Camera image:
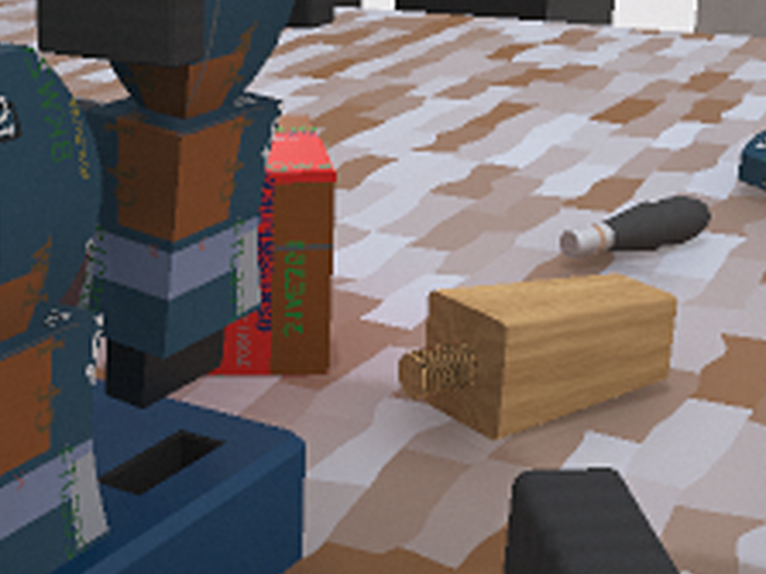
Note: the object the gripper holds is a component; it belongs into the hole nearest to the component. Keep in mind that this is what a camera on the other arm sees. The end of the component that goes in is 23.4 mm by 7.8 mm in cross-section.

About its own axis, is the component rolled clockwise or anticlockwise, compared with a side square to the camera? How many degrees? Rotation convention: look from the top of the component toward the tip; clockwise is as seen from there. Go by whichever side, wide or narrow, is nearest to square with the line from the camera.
34° clockwise

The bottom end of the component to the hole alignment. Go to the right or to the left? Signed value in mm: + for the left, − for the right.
0.6

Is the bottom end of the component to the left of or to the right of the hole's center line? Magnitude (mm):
0.6 mm right

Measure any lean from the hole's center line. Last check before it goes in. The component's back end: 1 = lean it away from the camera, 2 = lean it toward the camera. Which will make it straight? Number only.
1

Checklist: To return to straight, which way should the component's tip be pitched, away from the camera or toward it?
The tip should be pitched 4° toward the camera.

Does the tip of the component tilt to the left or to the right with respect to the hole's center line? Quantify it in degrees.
5° left

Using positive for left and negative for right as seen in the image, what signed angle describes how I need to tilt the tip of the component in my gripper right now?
-5°

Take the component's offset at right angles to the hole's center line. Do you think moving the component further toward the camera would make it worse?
No

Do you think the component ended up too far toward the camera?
No

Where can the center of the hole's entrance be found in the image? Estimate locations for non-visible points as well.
(161, 461)

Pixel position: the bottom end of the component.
(164, 381)

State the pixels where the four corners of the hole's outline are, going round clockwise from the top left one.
(98, 480), (181, 431), (220, 442), (138, 493)

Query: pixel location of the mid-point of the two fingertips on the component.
(191, 36)

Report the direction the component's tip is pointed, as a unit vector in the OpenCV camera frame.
[-0.06, 0.89, 0.45]

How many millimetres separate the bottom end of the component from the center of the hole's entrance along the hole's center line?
11.4 mm

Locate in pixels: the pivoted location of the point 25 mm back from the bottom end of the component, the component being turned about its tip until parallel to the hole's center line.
(162, 238)

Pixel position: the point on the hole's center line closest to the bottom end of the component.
(160, 398)

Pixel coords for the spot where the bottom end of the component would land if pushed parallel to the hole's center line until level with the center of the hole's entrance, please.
(164, 443)
